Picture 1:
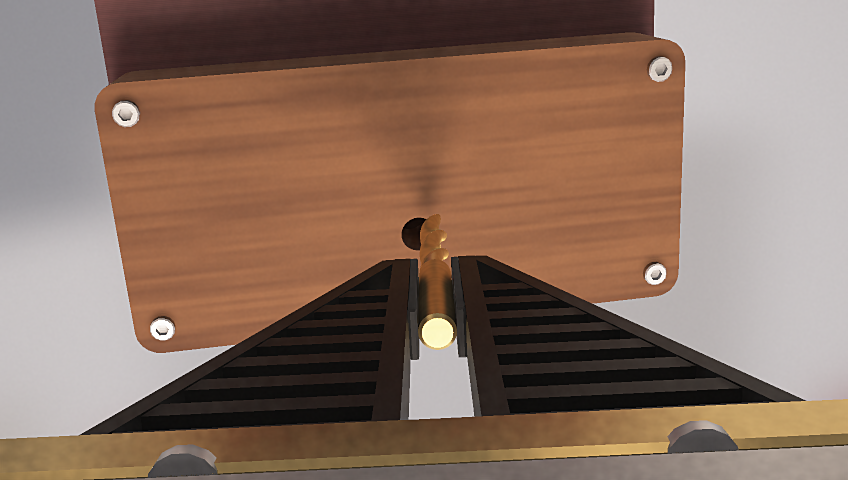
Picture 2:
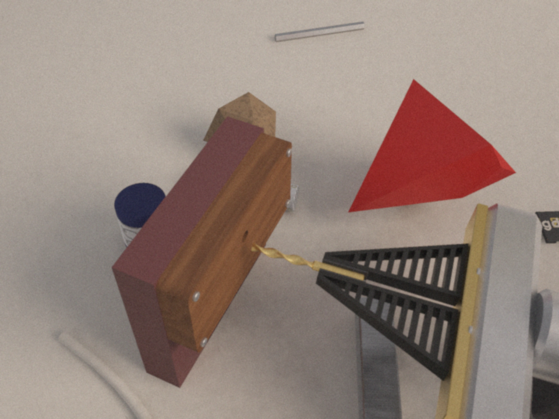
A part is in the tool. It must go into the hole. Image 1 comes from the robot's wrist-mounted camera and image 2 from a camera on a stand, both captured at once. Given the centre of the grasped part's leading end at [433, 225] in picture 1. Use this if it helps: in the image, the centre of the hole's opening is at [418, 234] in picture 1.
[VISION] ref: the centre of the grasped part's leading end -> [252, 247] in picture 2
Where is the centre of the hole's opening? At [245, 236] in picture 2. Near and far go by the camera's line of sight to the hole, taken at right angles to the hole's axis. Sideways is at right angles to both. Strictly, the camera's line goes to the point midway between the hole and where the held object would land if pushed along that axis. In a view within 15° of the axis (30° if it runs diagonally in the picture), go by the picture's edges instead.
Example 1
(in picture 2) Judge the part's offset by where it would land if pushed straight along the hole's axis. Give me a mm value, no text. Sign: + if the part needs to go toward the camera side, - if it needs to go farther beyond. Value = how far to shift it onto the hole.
1.4
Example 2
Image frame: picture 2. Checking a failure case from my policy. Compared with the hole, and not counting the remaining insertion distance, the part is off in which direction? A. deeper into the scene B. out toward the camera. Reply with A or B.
A
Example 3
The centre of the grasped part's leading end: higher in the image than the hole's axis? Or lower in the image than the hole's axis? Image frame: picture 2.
lower
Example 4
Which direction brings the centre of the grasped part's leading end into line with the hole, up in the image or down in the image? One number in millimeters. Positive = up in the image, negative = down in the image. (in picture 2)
3.6
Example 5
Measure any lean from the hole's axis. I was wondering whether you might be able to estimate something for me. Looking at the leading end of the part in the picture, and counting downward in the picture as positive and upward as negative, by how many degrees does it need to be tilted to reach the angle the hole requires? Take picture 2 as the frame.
-4°
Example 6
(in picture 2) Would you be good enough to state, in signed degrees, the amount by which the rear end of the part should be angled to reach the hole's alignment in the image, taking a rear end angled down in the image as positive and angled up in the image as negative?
+4°
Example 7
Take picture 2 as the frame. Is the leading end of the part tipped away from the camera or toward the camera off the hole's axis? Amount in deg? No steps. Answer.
toward, 8 deg
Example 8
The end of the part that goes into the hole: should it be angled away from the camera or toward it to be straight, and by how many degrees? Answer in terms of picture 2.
Away from the camera, 8°
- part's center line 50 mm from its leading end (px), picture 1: [436, 311]
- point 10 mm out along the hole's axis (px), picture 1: [425, 250]
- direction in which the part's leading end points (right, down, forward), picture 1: [0.00, -0.25, 0.97]
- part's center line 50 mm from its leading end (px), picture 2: [347, 275]
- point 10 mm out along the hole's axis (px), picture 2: [262, 243]
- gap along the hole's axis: 5.3 mm
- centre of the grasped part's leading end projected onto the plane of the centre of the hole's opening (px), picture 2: [243, 243]
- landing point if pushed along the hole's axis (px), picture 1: [429, 217]
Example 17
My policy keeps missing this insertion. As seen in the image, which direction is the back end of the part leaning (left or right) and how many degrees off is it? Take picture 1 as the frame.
Left, 6 degrees
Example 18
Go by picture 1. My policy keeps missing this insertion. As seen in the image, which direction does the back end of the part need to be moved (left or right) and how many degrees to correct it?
Right, 6 degrees
